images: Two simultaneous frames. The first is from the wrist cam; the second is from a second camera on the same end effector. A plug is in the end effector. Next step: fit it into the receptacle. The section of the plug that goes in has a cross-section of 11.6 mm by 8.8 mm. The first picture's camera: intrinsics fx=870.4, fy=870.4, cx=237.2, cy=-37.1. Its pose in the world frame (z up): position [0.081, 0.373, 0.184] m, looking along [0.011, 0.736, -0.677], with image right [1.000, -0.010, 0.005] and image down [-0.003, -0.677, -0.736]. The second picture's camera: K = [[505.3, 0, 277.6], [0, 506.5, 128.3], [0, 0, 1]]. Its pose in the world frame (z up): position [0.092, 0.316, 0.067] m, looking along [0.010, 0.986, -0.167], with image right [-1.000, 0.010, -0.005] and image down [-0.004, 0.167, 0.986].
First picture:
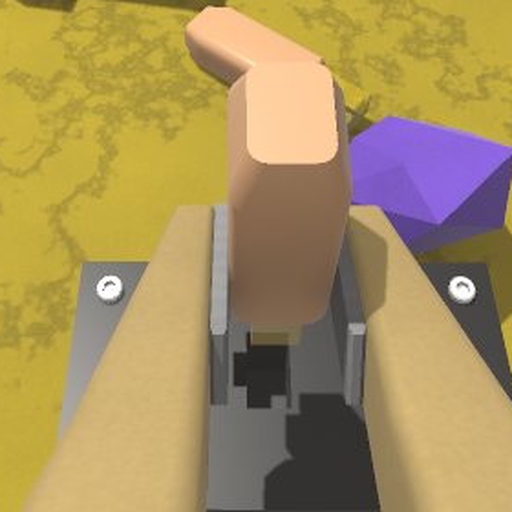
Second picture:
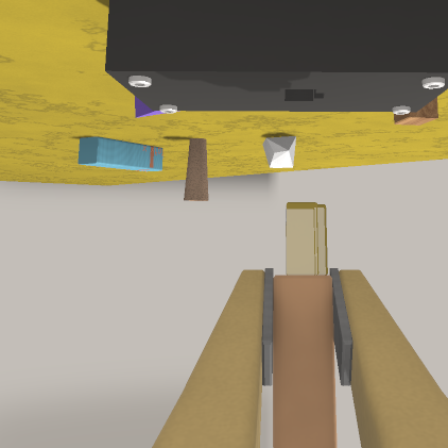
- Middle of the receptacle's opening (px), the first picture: (268, 369)
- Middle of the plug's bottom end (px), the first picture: (273, 302)
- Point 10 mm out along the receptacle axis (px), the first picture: (270, 342)
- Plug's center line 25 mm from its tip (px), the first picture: (280, 228)
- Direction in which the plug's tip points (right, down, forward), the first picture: [0.00, 0.65, 0.76]
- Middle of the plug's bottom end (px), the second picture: (300, 205)
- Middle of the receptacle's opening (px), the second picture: (300, 95)
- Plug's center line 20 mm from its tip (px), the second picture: (301, 299)
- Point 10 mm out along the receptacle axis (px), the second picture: (300, 137)
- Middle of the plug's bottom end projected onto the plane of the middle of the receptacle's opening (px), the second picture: (300, 94)
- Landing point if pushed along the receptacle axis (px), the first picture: (268, 378)
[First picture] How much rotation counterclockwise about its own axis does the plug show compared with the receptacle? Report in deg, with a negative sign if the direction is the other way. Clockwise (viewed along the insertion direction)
0
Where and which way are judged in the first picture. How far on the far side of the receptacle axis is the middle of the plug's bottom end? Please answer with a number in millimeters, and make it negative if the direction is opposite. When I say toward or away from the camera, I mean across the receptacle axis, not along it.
-1.4
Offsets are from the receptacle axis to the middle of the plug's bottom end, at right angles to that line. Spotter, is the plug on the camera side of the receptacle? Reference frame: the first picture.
Yes
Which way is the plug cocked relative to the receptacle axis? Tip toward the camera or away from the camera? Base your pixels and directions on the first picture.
Away
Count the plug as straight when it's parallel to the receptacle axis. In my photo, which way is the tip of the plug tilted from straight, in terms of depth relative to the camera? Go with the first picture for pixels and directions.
Away from the camera
